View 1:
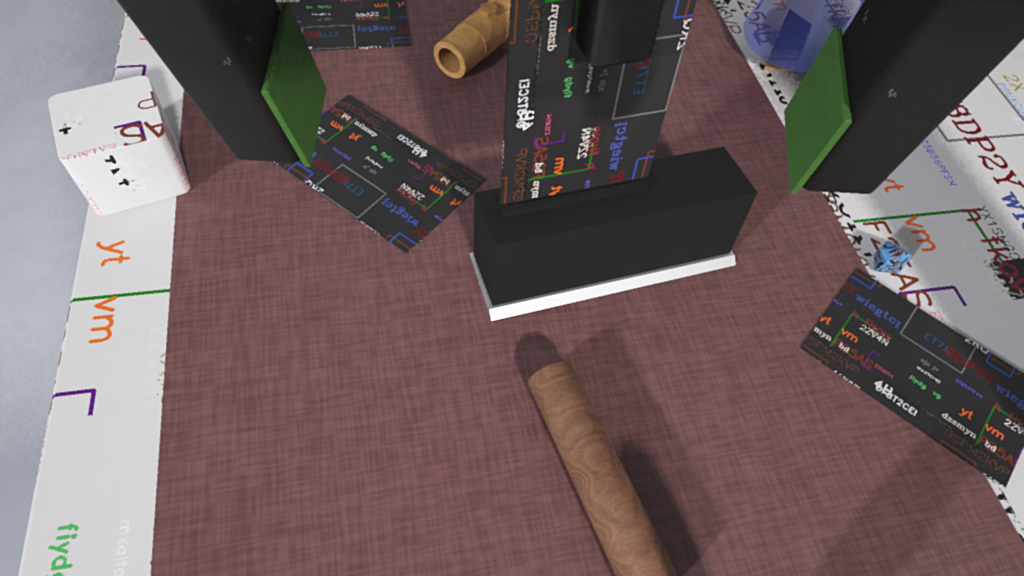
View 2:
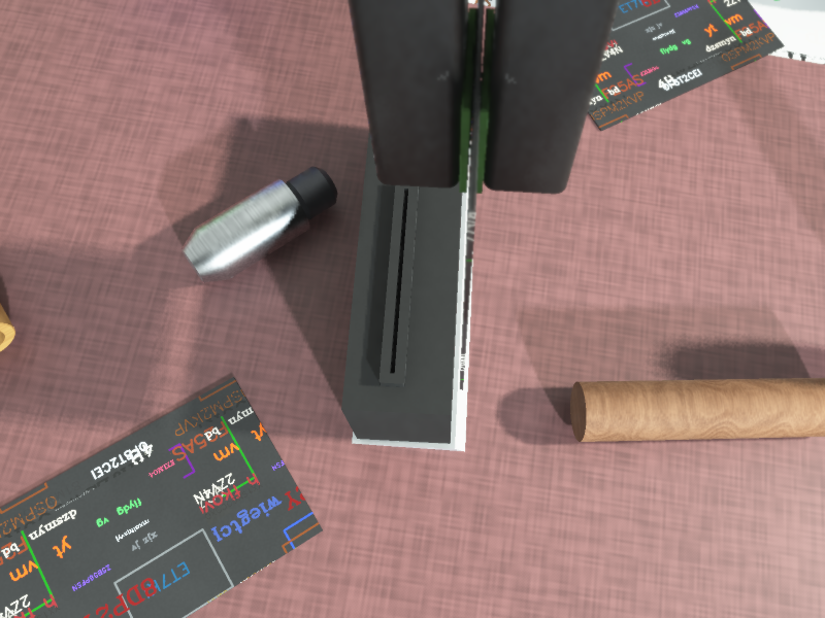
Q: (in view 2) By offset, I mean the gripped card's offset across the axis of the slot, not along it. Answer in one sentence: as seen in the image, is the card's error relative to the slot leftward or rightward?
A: Its error is rightward.

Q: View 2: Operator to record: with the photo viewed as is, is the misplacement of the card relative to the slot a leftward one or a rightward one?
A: Rightward

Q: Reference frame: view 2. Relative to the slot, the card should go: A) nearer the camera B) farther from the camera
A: B

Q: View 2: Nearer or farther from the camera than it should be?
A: nearer
